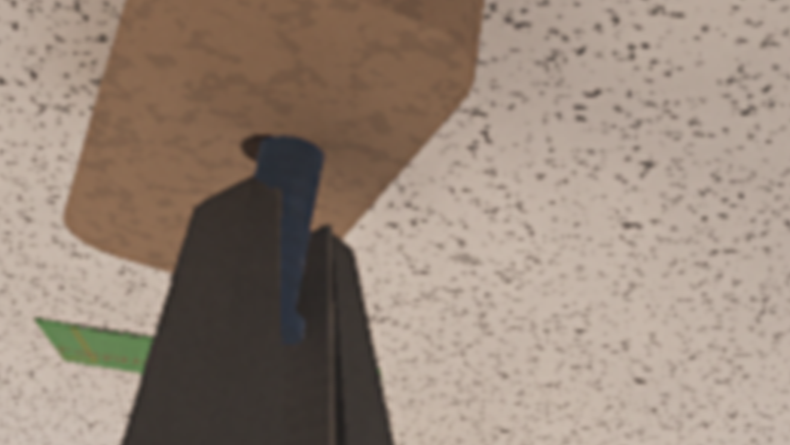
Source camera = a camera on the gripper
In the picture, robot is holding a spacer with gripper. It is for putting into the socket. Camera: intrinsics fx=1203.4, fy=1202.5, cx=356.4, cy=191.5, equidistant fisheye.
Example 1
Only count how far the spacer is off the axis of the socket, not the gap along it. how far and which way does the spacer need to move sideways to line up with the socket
2.4 mm left
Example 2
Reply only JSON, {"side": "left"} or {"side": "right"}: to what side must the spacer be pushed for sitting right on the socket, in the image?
{"side": "left"}
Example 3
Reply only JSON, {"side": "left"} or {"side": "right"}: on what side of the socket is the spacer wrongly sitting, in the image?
{"side": "right"}
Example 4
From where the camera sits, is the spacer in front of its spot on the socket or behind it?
in front
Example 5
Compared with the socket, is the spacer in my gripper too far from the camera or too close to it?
It's too close to the camera.
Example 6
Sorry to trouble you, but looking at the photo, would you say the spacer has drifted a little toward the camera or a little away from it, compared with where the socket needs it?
toward
